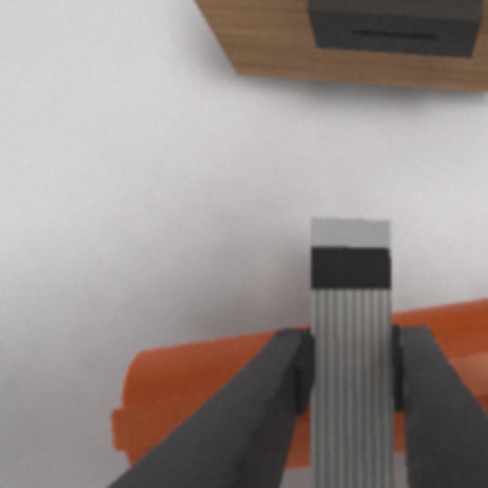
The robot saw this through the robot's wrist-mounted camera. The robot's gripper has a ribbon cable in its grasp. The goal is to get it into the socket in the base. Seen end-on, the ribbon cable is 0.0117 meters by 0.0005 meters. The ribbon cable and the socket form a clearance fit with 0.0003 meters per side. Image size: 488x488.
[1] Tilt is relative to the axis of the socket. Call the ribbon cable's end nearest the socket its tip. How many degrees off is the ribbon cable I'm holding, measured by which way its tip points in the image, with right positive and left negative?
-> -5°
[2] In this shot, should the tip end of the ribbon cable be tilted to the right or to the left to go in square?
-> It should be tilted to the right.
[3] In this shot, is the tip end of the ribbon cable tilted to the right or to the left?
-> It's tilted to the left.
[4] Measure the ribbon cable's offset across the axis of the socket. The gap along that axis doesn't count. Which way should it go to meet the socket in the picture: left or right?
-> Right
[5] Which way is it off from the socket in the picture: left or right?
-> Left
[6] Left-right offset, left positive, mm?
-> 4.0 mm
